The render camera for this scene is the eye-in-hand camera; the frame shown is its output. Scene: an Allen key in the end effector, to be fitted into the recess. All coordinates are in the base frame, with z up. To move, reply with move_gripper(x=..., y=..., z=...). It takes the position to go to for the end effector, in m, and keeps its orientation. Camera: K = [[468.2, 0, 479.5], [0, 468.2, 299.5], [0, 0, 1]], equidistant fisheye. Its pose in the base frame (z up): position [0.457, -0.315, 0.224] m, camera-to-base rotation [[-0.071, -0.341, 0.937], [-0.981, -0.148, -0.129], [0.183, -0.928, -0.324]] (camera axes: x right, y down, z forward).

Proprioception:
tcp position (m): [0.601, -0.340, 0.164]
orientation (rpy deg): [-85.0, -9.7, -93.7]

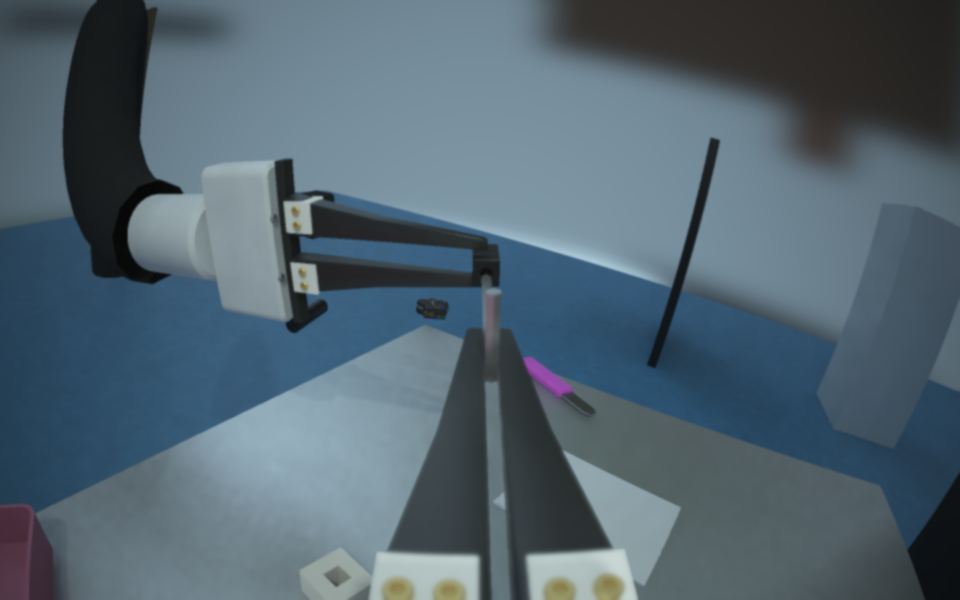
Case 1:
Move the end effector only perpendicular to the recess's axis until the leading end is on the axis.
move_gripper(x=0.601, y=-0.340, z=0.164)
